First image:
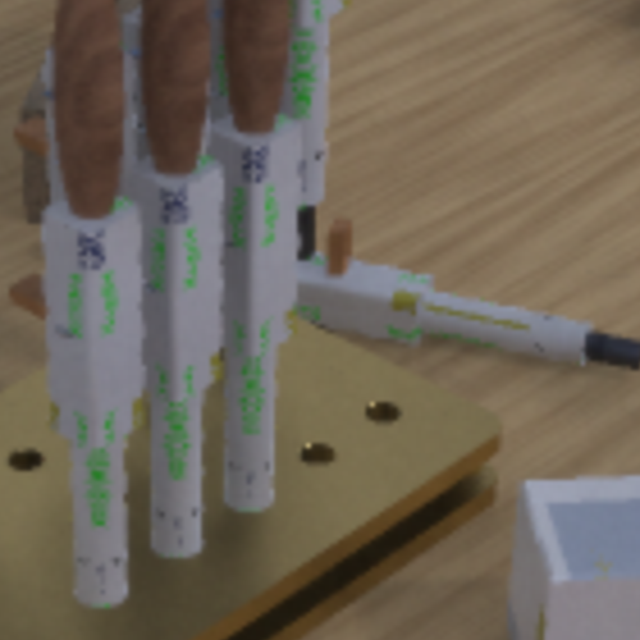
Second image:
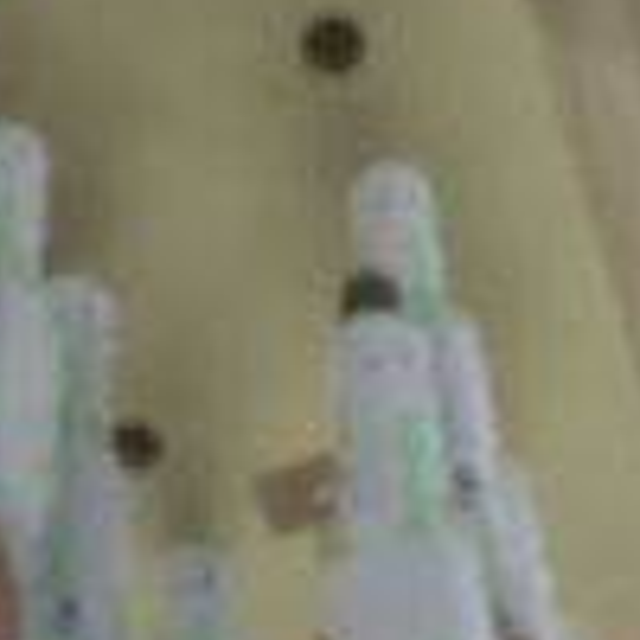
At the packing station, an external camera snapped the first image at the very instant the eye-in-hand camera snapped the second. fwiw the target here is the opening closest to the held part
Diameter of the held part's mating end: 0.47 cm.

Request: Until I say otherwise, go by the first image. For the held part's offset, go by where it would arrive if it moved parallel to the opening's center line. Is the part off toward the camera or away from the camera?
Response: toward the camera
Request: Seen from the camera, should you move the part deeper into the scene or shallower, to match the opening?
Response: Deeper
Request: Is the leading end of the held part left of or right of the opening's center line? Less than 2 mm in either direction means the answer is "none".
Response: left
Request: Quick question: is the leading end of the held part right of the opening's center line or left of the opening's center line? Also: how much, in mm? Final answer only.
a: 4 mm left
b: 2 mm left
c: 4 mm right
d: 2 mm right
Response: a
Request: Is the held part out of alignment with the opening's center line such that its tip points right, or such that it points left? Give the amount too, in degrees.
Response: right, 0.3 deg
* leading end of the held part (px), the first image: [297, 253]
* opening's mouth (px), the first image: [317, 453]
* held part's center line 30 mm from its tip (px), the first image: [301, 49]
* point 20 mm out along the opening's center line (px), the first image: [321, 335]
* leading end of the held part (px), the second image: [369, 297]
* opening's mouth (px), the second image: [333, 46]
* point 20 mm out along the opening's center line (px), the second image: [346, 148]
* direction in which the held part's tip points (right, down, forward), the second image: [-0.03, -0.63, 0.78]
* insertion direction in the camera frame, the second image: [-0.03, -0.62, 0.78]
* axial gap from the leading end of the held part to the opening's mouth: 35 mm
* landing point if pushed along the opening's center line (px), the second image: [343, 101]
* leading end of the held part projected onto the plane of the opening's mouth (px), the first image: [291, 466]
